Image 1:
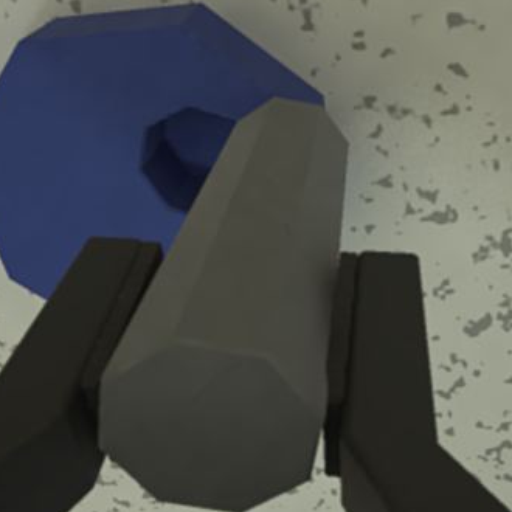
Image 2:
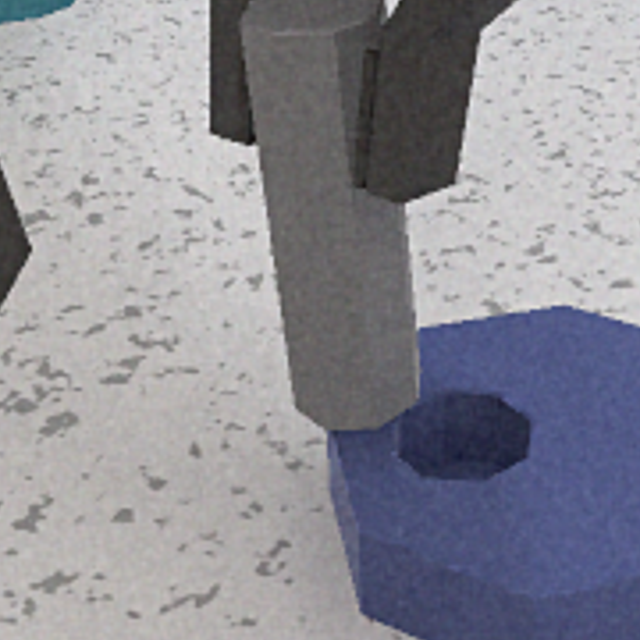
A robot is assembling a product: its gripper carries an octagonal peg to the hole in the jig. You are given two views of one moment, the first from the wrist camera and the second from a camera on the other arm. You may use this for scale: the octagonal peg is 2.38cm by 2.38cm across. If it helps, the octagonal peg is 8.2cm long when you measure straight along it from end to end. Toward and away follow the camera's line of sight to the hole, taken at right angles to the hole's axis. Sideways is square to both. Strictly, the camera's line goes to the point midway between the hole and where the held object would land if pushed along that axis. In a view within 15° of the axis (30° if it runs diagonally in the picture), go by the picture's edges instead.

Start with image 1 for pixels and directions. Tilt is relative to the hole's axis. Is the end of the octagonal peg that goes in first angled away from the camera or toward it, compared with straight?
away

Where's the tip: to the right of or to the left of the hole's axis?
right

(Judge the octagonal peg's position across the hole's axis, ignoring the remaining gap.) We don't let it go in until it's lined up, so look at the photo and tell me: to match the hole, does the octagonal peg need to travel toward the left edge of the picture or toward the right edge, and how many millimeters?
Toward the left edge, 16 mm

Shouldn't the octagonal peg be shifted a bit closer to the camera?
No
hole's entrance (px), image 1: [201, 166]
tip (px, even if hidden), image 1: [290, 153]
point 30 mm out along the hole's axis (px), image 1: [161, 238]
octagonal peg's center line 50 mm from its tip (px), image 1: [254, 277]
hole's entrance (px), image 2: [462, 432]
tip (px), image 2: [359, 391]
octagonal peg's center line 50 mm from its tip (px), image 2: [333, 169]
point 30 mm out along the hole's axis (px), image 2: [463, 299]
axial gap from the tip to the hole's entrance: 4 mm
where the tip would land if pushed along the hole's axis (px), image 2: [359, 410]
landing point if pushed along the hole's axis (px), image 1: [292, 144]

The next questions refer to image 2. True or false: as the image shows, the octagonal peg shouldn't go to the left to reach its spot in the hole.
True

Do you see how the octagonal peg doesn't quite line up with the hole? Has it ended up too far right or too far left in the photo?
It's ended up too far left.
